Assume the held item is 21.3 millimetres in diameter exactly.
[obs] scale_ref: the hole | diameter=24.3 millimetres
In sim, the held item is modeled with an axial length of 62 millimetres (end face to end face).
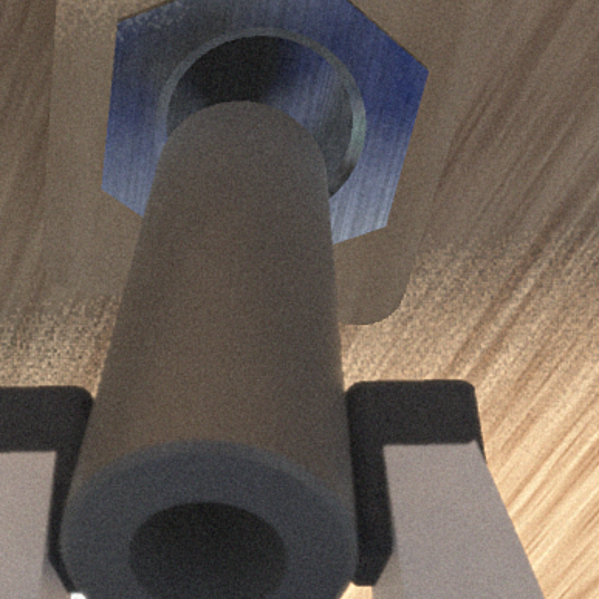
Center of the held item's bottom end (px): [241, 182]
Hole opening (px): [260, 131]
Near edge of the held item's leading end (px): [233, 101]
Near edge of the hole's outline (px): [252, 40]
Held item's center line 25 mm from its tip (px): [232, 288]
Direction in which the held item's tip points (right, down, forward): [0.03, -0.53, 0.84]
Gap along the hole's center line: 7.3 mm
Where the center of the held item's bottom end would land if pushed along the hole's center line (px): [239, 157]
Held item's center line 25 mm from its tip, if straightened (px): [249, 292]

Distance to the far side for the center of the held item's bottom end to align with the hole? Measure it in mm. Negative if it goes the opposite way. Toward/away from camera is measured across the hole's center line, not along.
-3.3

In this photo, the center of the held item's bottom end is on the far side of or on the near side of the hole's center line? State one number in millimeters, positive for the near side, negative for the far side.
-3.3

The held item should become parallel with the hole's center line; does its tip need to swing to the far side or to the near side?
Near side

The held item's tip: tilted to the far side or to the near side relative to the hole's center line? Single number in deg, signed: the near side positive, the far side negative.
-1.5

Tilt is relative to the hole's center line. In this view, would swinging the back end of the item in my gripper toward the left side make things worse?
Yes
